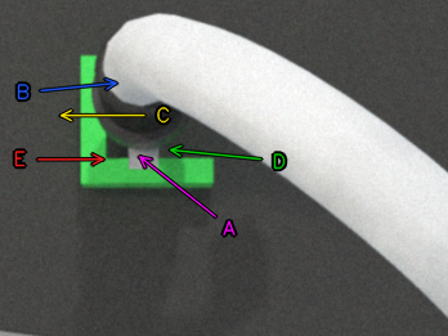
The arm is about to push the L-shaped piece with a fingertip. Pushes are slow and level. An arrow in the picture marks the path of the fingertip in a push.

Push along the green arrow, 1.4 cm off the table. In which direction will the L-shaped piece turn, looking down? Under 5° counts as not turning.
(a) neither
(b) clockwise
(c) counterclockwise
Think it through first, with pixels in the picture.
The push goes from (261, 159) to (170, 149).
In the picture, it goes mostly left.
The center of mass is at (124, 145).
The push's line passes through the center of mass.
Pushing left, through the center of mass, slides it with almost no turn.
Answer: a
